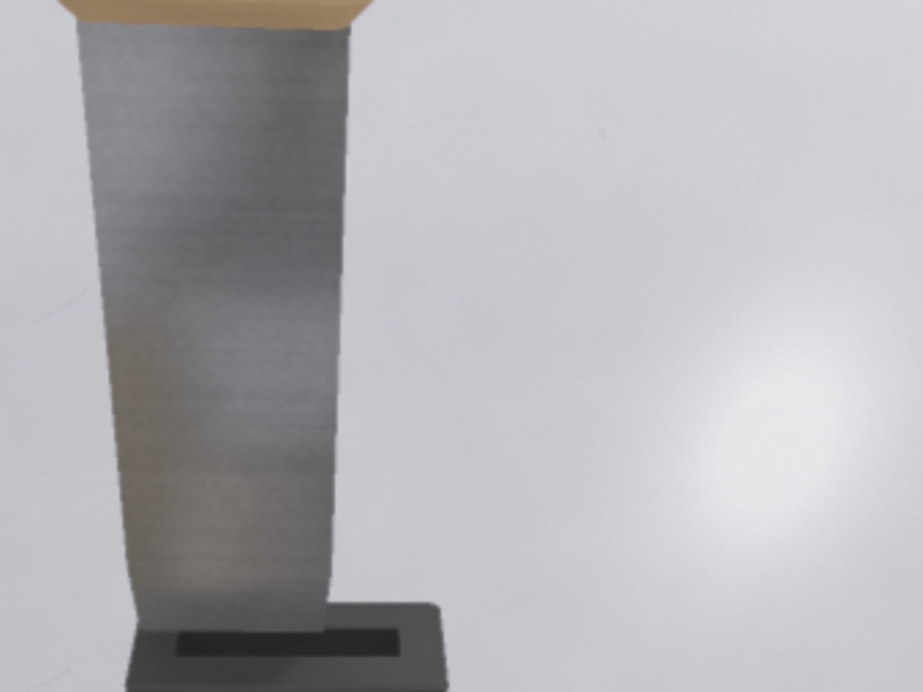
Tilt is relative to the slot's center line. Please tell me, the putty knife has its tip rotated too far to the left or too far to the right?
Too far to the left.
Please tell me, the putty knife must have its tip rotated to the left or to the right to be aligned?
To the right.
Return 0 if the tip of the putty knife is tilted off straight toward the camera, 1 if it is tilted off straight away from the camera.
0
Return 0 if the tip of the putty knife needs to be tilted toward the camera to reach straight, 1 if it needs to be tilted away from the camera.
1
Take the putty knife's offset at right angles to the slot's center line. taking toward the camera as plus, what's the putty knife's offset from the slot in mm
-2 mm
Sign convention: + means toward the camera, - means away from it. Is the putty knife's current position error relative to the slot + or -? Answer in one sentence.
The error is -.
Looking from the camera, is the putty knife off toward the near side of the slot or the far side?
Far side
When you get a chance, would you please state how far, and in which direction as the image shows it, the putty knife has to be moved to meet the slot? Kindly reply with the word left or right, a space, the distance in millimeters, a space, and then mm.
right 6 mm
